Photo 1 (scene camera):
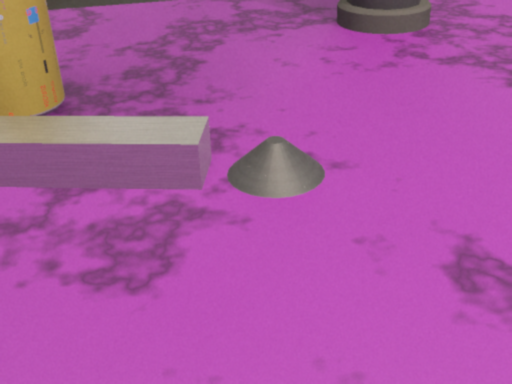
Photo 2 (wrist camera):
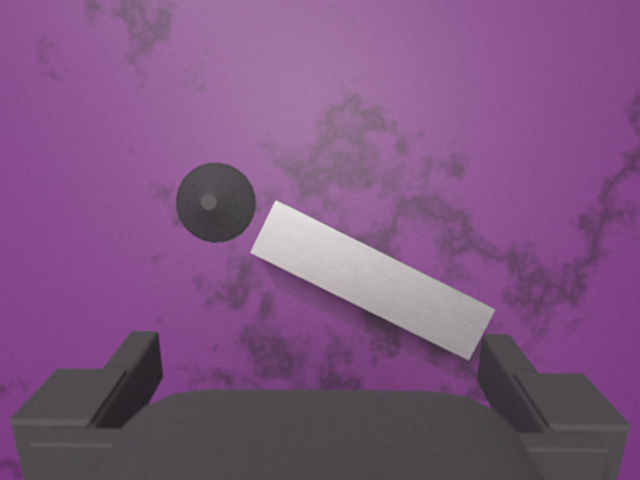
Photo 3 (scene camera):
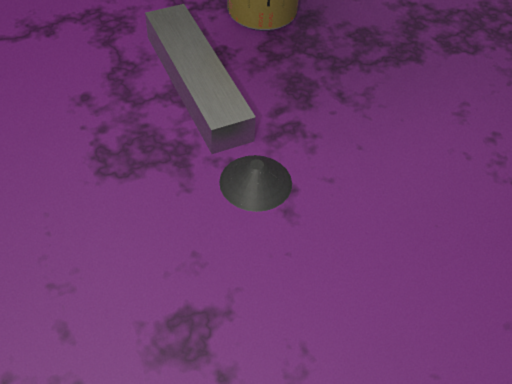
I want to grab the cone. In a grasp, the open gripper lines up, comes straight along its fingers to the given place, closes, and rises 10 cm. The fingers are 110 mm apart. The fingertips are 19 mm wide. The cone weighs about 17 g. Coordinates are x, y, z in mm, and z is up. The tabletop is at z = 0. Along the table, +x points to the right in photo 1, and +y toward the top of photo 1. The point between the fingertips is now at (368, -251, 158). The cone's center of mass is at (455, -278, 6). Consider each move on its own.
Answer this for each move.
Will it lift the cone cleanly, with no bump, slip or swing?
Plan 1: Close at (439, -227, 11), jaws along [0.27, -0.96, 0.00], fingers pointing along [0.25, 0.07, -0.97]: No
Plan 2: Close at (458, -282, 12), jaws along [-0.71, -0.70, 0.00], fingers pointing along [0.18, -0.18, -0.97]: No
